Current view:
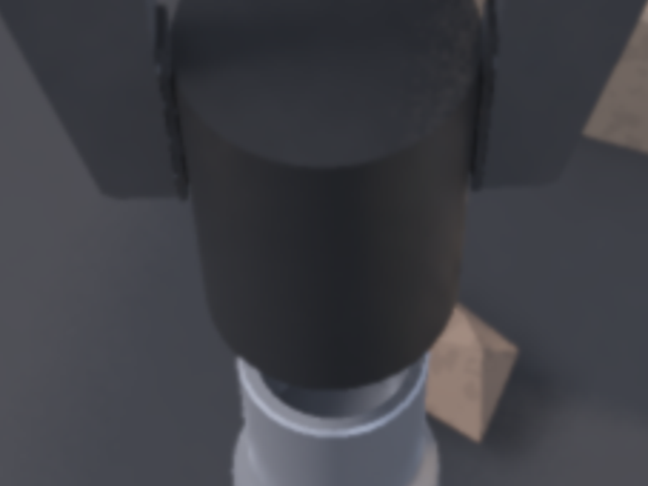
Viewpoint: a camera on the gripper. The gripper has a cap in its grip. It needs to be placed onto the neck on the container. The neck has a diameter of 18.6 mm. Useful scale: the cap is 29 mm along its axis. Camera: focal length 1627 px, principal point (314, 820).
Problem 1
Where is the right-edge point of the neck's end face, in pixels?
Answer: (429, 346)
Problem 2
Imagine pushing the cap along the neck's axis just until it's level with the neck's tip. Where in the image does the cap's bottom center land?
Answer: (333, 341)
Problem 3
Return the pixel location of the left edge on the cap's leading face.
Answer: (204, 285)
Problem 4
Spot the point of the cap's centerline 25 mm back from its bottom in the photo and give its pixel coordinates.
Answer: (327, 80)
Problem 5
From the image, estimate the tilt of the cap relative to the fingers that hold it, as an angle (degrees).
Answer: 0 deg
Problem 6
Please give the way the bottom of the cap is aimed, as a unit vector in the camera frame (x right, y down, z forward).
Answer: [0.02, 0.30, 0.95]
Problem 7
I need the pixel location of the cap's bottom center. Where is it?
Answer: (331, 281)
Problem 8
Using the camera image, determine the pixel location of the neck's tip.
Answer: (333, 349)
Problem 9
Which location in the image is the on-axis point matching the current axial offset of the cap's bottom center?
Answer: (331, 290)
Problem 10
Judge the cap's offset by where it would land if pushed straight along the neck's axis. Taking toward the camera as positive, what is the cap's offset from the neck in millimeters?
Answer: -0.9 mm
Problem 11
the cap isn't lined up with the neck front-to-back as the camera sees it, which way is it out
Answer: back, away from the camera
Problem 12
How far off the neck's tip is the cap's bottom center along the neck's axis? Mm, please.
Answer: 9.4 mm
